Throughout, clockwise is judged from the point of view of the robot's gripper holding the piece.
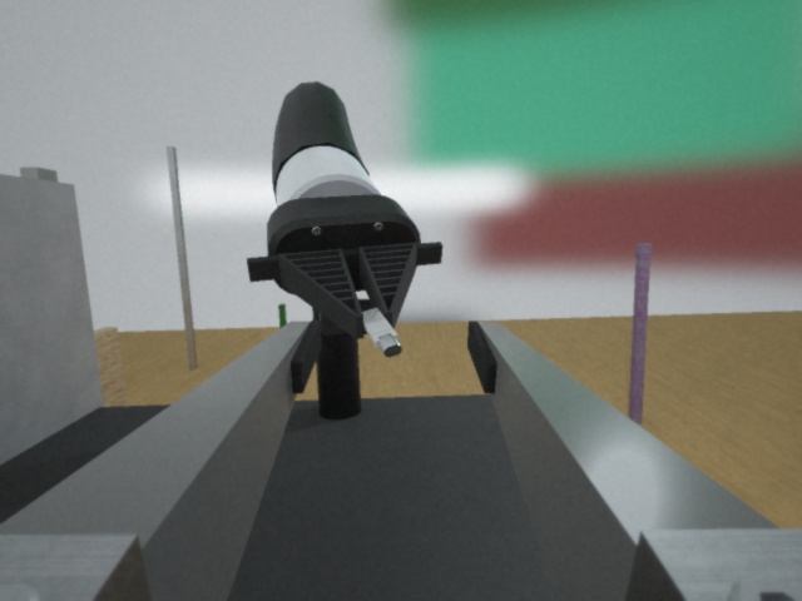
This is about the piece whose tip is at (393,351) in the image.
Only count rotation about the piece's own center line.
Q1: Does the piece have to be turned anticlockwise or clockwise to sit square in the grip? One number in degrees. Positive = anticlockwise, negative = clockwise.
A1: 11
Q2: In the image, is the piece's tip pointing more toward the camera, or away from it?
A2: toward
